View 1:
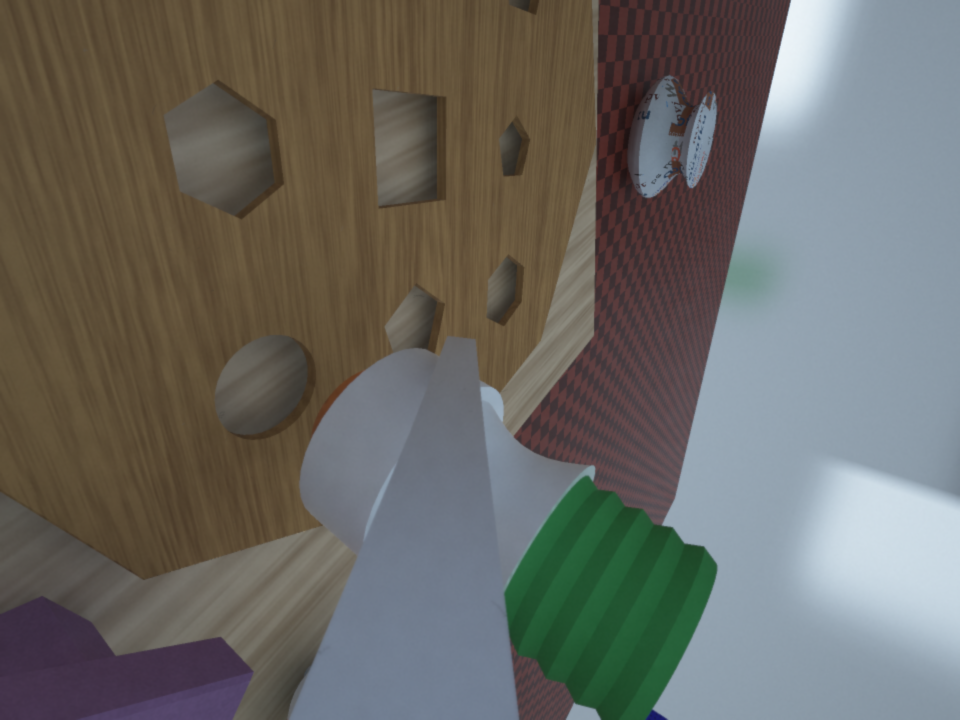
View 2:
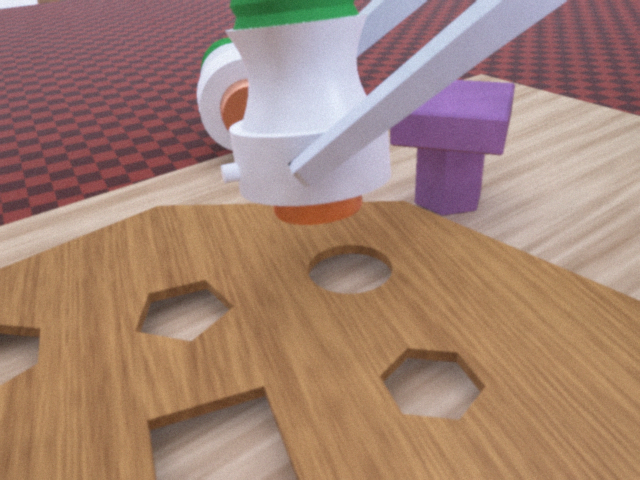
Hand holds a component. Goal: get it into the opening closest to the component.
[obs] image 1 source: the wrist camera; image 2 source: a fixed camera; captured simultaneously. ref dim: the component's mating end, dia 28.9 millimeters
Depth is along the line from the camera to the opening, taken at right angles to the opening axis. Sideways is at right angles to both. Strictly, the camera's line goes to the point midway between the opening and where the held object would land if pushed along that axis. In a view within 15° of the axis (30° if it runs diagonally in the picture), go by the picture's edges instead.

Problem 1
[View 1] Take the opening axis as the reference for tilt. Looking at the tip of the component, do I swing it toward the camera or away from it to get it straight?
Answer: Away

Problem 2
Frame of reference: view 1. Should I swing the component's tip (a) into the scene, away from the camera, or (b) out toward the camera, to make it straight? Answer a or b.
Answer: a

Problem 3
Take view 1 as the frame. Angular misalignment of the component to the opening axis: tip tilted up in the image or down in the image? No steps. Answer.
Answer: Up

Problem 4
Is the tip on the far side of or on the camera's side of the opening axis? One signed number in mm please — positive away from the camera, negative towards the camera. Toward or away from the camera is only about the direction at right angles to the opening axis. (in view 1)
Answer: 9.0

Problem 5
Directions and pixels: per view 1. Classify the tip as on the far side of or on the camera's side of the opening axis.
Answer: Far side
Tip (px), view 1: (355, 415)
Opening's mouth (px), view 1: (269, 387)
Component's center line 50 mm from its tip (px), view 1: (514, 530)
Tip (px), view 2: (318, 209)
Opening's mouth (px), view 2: (349, 267)
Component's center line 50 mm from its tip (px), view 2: (299, 49)
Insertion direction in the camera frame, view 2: [0.05, 0.85, 0.53]
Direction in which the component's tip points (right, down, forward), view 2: [0.11, 0.92, 0.37]
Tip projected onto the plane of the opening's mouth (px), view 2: (321, 267)
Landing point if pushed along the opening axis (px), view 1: (300, 388)
